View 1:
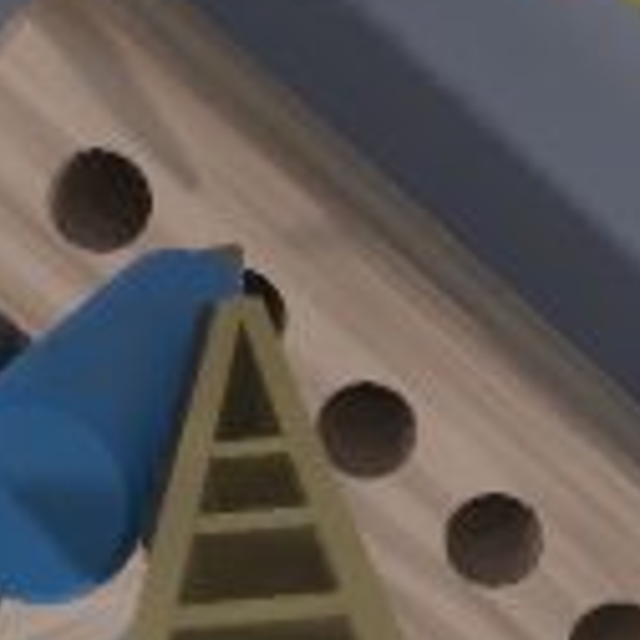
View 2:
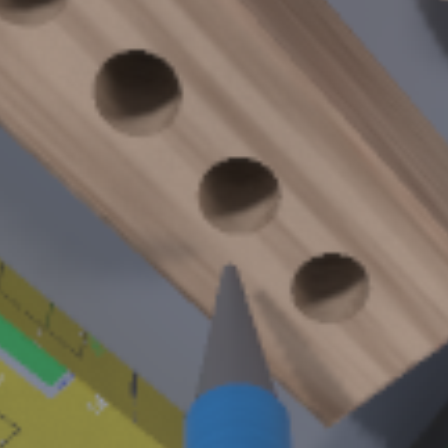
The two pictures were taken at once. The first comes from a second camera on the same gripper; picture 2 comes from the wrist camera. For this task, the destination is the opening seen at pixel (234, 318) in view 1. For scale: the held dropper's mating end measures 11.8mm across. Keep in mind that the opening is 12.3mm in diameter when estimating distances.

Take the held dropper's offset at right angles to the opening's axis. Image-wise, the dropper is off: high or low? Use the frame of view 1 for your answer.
High
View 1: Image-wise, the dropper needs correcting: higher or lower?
Lower
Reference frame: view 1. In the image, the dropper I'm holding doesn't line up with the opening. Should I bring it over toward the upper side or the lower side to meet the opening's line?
lower
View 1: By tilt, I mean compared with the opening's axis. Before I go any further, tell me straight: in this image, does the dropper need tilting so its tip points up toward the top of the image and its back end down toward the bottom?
Yes
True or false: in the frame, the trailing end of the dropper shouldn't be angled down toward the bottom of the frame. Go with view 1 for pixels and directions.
False
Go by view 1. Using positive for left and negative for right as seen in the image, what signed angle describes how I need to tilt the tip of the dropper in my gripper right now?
2°
